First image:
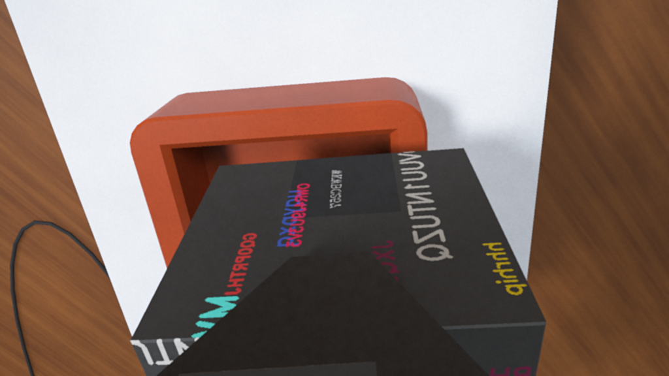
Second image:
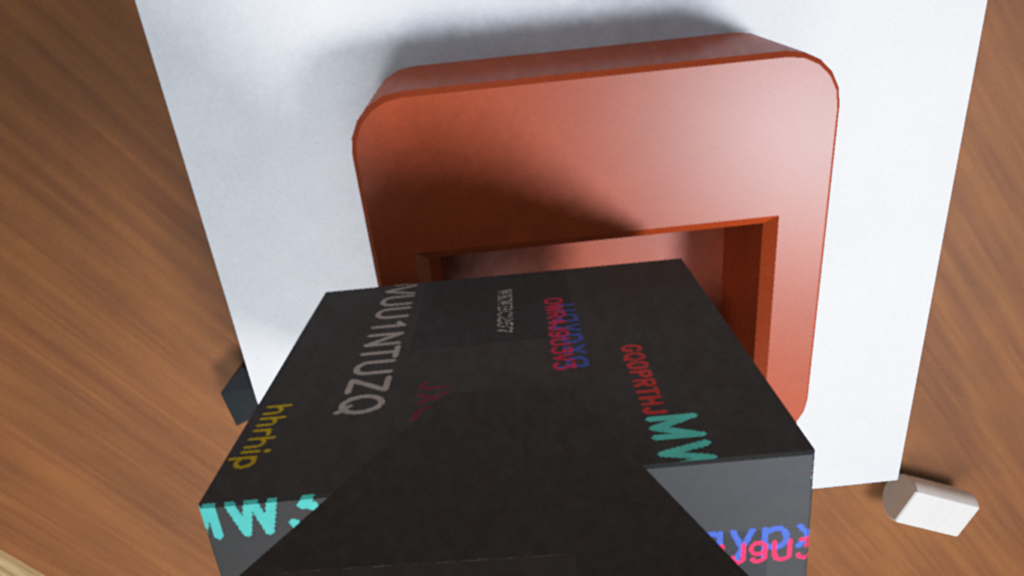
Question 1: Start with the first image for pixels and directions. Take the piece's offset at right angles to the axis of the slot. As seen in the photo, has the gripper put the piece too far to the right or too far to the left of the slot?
It has put it too far to the right.

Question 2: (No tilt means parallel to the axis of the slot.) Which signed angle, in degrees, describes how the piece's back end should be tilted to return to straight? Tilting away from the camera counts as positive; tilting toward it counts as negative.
-4°

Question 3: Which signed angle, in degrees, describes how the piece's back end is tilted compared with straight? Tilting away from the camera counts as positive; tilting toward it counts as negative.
+4°

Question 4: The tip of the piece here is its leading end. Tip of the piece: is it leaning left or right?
Left.

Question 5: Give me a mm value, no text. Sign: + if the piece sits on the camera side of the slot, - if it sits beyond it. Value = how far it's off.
4.7

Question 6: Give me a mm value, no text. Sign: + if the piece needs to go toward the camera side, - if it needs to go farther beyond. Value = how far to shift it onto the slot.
-4.7

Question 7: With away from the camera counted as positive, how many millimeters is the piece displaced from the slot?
-4.7 mm
